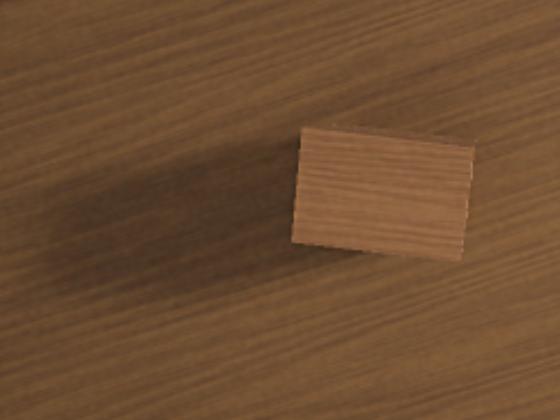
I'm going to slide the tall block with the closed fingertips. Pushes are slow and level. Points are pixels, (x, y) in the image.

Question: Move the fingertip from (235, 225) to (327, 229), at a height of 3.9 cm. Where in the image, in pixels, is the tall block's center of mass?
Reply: (394, 184)

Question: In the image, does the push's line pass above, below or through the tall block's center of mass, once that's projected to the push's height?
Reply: Below it

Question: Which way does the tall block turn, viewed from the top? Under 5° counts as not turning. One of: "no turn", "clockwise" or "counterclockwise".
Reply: counterclockwise
